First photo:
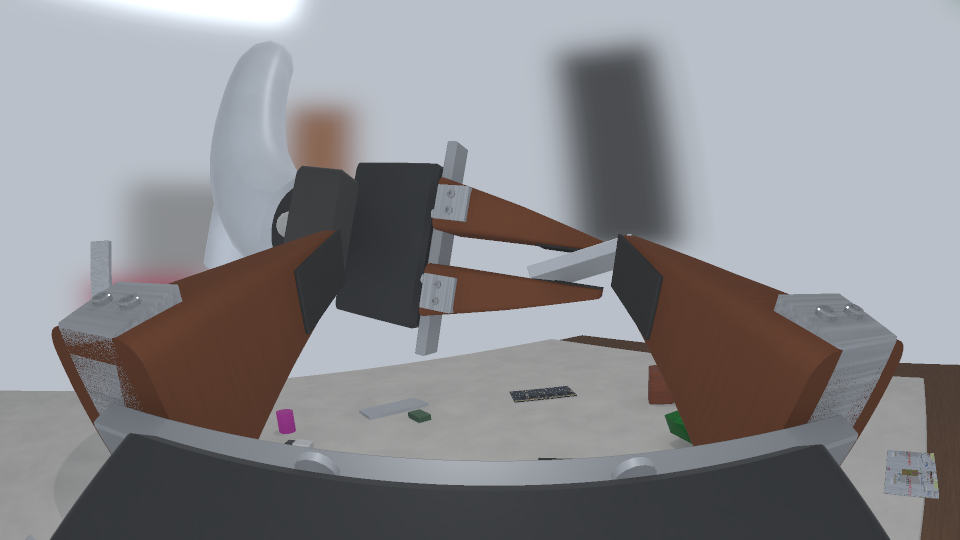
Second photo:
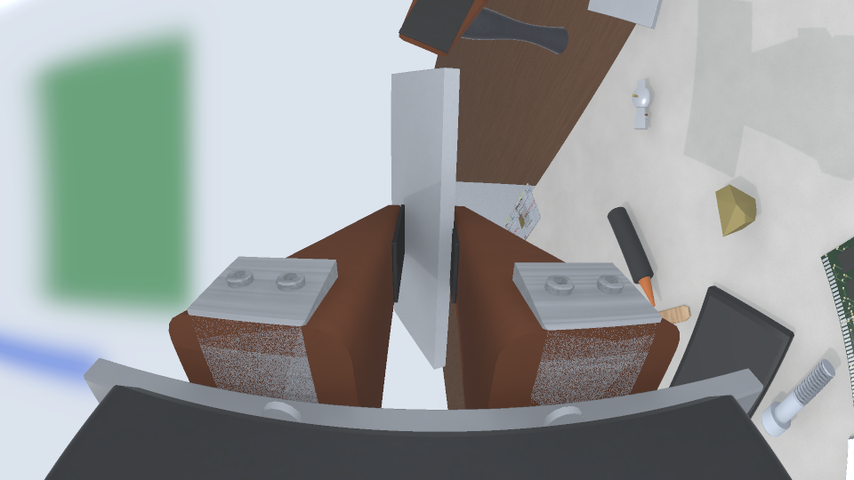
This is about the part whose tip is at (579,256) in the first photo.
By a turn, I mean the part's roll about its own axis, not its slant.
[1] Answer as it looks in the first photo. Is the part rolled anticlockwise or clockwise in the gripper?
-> Anticlockwise

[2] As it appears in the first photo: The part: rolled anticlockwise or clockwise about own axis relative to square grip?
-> Anticlockwise

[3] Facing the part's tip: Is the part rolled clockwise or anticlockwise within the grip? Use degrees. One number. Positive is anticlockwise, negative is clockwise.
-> +25

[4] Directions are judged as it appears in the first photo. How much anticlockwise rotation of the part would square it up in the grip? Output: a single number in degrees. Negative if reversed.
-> -25
